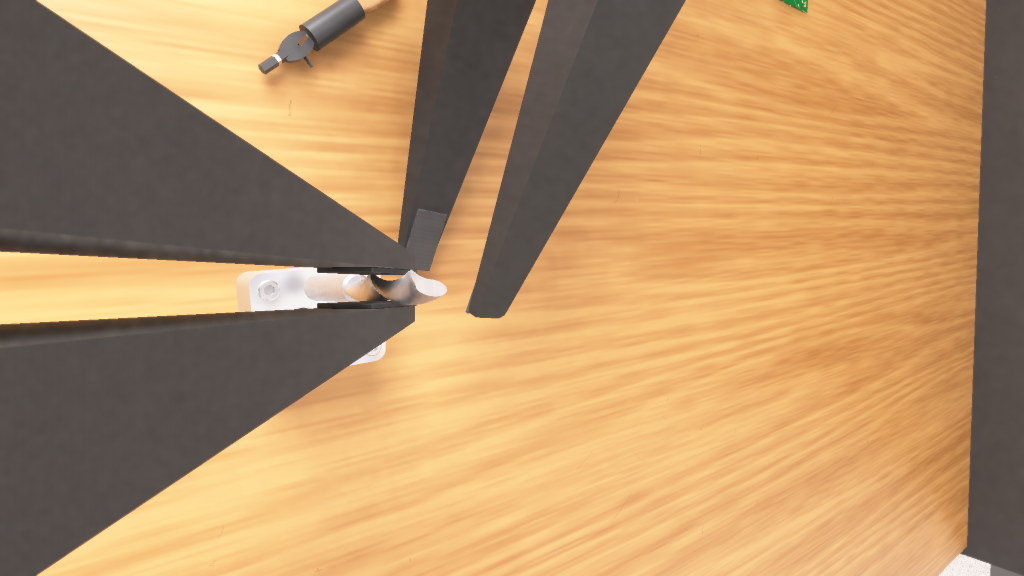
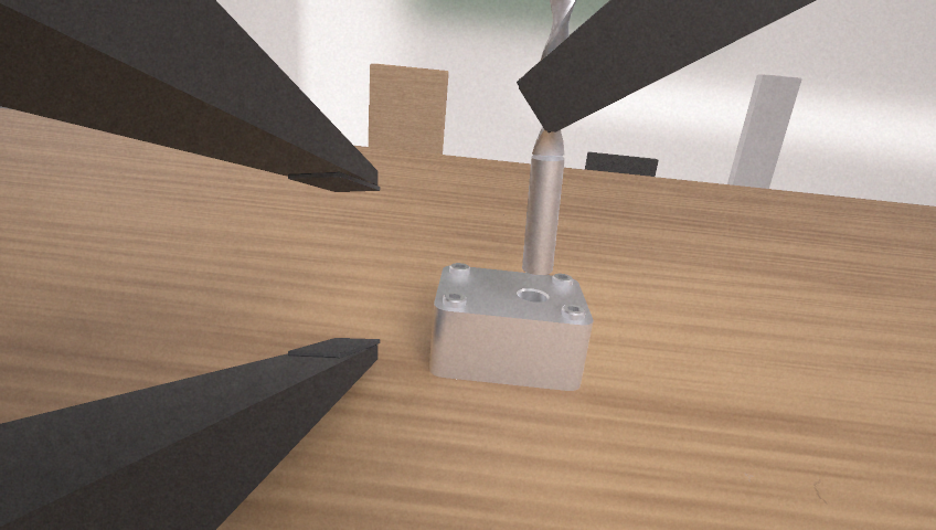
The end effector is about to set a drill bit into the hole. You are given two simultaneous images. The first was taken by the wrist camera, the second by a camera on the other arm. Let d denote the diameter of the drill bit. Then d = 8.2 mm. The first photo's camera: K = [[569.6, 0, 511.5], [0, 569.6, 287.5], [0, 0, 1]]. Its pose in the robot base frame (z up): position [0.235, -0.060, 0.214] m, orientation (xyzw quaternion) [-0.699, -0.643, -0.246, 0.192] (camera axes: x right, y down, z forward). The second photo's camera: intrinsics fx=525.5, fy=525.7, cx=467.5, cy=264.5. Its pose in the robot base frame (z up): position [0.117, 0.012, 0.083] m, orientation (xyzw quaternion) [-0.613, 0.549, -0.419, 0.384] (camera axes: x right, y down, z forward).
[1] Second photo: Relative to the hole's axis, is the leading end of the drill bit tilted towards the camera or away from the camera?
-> Away

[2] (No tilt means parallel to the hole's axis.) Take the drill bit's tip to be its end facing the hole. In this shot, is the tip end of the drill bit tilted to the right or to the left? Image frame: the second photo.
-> It's tilted to the right.

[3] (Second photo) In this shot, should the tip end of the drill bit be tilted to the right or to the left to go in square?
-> It should be tilted to the left.

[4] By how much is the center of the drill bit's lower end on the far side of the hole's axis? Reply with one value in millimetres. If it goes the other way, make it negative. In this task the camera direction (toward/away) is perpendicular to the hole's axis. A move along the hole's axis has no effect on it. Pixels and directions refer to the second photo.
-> -11.5

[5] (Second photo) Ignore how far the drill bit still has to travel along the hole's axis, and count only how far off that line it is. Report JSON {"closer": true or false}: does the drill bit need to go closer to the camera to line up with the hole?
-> {"closer": false}
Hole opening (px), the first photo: (303, 320)
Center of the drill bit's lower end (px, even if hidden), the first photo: (315, 287)
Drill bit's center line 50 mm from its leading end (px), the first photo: (389, 287)
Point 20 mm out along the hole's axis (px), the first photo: (322, 326)
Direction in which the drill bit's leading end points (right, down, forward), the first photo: [-0.63, 0.00, 0.77]
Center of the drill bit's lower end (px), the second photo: (537, 271)
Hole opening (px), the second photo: (532, 295)
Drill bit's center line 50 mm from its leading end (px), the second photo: (556, 73)
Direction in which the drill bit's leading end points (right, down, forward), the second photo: [-0.04, 0.92, 0.39]
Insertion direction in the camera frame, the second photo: [-0.09, 0.93, 0.35]
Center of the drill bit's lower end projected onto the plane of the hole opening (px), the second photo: (531, 311)
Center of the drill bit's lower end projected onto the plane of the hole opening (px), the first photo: (304, 286)

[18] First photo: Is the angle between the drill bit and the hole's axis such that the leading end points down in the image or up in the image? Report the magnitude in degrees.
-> Down, 3.5 degrees

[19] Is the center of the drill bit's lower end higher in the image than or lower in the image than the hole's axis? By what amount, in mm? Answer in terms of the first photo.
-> Higher, 11.1 mm

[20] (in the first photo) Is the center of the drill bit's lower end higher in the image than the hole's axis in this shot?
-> Yes
